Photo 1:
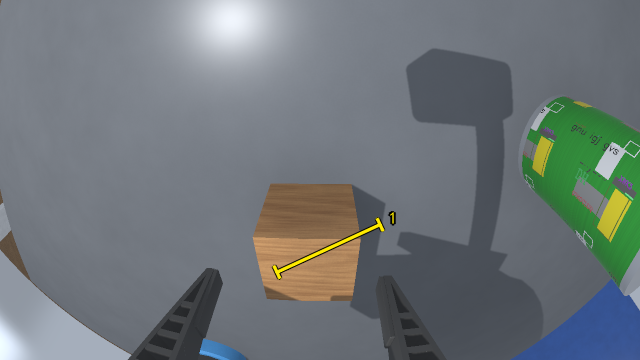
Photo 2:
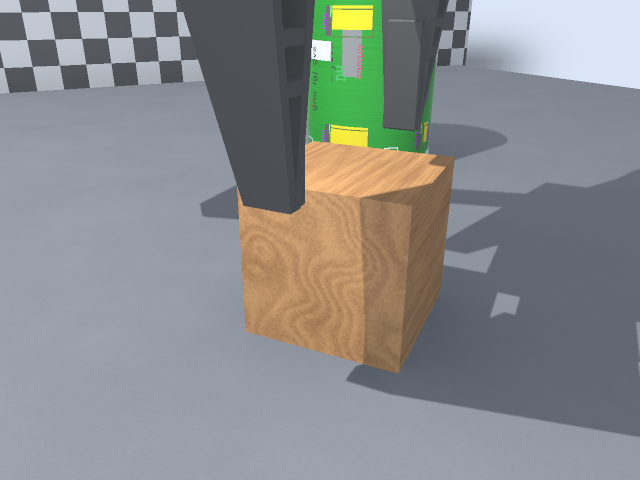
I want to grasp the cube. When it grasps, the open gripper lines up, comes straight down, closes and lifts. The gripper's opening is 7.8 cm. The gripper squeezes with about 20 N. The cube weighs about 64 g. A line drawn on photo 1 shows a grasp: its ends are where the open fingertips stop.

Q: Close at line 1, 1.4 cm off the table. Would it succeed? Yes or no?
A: No

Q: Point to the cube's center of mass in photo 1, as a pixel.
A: (309, 241)
